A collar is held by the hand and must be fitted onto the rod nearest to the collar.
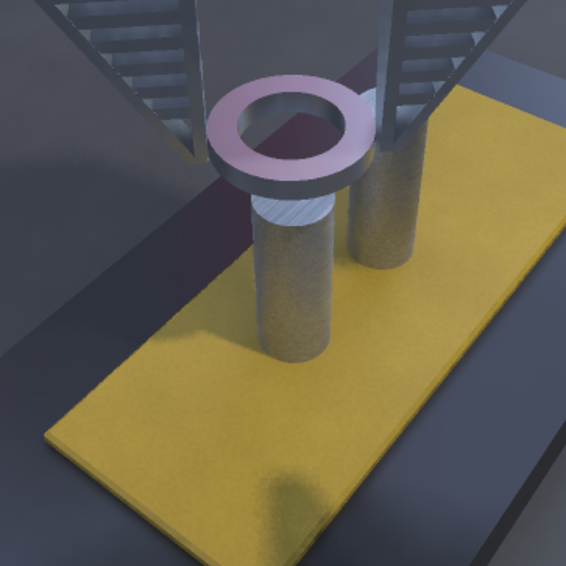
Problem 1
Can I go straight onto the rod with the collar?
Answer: Yes. It's lined up and straight, so guide it straight on.
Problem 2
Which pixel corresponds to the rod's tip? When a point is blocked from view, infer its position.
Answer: [292, 197]
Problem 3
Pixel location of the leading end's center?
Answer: [291, 145]
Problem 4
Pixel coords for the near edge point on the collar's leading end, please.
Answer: [291, 201]
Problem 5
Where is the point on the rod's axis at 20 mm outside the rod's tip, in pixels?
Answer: [292, 105]
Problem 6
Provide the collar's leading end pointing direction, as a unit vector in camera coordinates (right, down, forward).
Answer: [0.03, 0.74, 0.67]
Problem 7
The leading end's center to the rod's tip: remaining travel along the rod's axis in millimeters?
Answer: 11.9 mm
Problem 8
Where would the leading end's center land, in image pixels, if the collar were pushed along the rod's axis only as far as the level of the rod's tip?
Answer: [291, 197]
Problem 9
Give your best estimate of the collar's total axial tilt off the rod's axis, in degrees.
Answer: 0 deg
